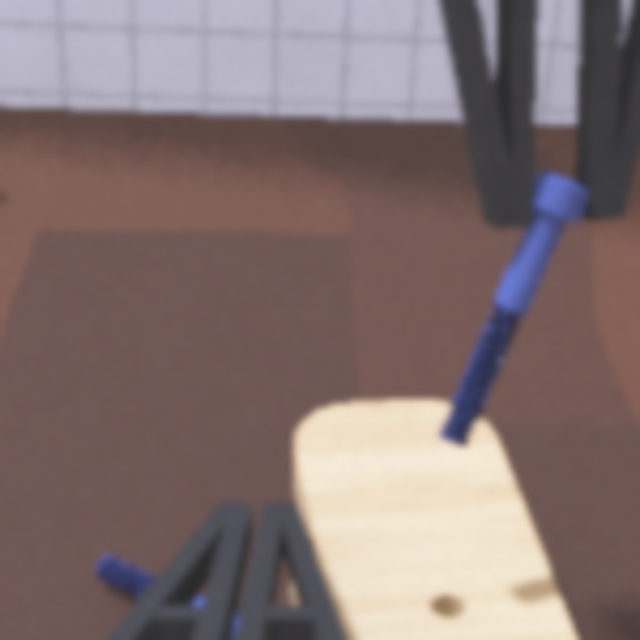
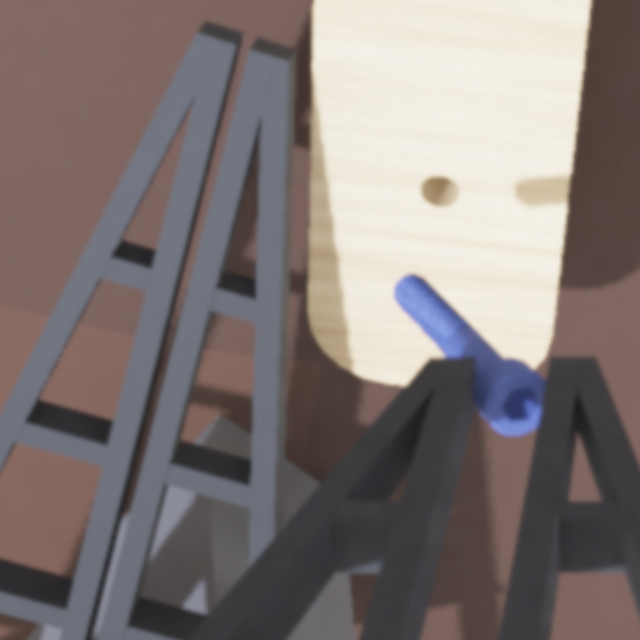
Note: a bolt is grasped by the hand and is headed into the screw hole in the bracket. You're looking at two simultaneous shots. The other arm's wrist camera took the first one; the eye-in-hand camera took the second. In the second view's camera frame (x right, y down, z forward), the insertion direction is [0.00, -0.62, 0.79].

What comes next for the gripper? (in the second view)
Swing the bolt's tail end 21.2 deg left and 22.7 deg away from the camera, pivoting on its leading end. Move the bolt 1.1 mm right and 3.1 mm away from the camera. Then slide it straight in.
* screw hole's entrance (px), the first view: (447, 606)
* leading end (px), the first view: (451, 442)
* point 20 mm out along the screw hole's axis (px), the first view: (463, 471)
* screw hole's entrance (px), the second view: (440, 191)
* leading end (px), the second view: (410, 290)
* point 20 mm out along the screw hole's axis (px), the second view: (419, 304)
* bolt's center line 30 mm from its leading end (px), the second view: (515, 399)
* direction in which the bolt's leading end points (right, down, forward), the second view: [-0.43, -0.32, 0.84]
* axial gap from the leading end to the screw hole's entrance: 21.8 mm
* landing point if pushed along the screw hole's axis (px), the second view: (433, 167)
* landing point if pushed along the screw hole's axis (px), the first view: (435, 589)
